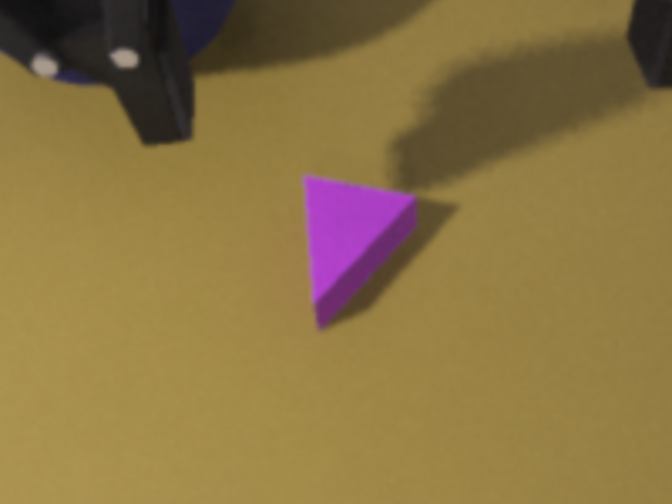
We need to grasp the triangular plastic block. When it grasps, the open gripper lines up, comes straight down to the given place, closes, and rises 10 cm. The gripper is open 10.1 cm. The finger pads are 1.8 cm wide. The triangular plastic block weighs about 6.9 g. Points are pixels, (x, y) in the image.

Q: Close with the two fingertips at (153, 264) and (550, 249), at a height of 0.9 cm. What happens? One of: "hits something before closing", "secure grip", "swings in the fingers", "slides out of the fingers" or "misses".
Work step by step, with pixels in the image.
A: Way in: clear.
The fingers overlap it by 0.4 cm from their tips.
Width at the pads: 2.2 cm
Once gripped, the pads press on it about 20° from head-on.
Weight: about 6.9 g
Center of mass: (346, 237), 0.7 cm horizontally from the middle of where it's gripped
The pads can hold that.
Answer: secure grip
